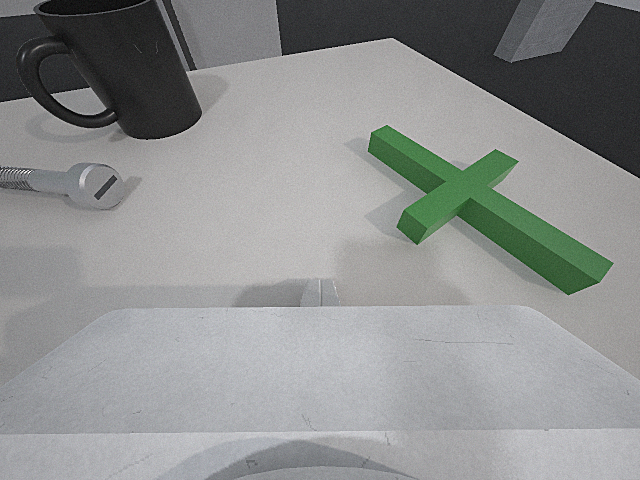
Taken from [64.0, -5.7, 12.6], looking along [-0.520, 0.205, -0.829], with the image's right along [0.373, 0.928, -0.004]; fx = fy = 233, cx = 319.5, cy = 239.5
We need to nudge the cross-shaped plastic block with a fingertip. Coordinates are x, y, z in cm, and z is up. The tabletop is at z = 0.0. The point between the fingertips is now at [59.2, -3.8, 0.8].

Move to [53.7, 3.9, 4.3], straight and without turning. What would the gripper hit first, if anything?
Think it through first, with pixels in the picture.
Path of the gripper's tip: [320, 282] to [403, 137]
Height above the table: 0.8 cm to 4.3 cm
Nothing is in the way.
Answer: Nothing
